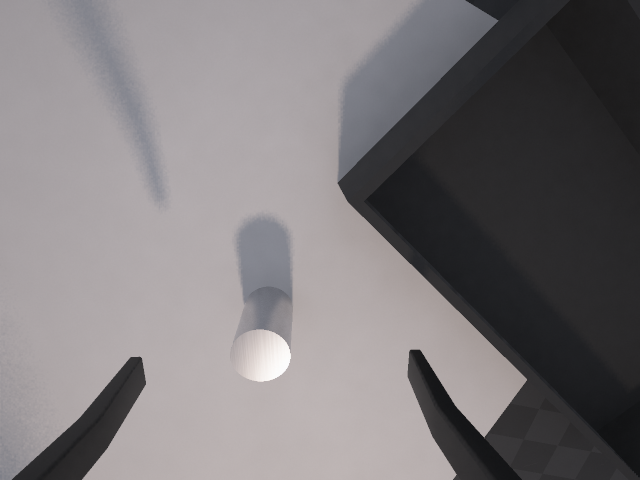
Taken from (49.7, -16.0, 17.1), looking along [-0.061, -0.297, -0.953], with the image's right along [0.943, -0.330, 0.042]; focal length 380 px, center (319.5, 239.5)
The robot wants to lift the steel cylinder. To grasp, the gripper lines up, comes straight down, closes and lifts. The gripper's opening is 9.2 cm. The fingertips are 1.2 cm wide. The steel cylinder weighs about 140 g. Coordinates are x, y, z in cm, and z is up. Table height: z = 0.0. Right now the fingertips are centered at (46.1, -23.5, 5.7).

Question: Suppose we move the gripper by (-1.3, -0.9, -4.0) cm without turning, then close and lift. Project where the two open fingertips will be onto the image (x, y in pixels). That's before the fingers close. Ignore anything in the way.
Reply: (161, 340) and (363, 335)

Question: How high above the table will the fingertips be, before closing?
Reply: 1.7 cm

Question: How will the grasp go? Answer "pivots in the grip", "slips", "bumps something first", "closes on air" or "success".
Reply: success
